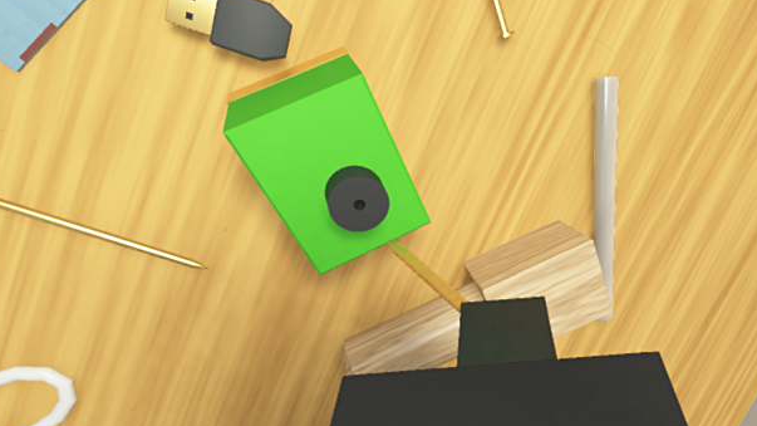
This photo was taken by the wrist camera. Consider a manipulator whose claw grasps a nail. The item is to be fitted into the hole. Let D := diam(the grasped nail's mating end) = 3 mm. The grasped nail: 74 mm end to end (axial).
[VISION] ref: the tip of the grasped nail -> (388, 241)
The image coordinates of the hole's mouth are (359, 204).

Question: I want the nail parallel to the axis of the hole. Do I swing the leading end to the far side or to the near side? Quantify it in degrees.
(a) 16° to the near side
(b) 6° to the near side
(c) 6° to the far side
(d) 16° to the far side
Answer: c
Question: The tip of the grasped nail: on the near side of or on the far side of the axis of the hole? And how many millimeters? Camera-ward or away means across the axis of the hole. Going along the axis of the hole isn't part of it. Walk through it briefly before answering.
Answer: Leading end at (388, 241), hole at (359, 204)
Gap along the axis ≈ 21.6 mm
Pushed straight in, it lands at (373, 205)
Its miss has a component of 5.3 px to the far side
Scale that way ≈ 3.34 px/mm
Offset = 5.3 / 3.34 = 1.6 mm
=> far side, 1.6 mm
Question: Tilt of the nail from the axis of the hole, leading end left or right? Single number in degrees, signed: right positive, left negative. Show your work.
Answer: Leading end at (388, 241)
30 mm back along its center line: (457, 301)
If it were straight, that would be at (418, 309)
The difference has a component of 40.2 px right
At about 4.94 px/mm, that's 40.2 / 4.94 = 8.1 mm
Its back end leans asin(8.1 / 30) = 16° that way, so its leading end points left
=> -16
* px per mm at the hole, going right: 3.7
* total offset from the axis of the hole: 3.9 mm
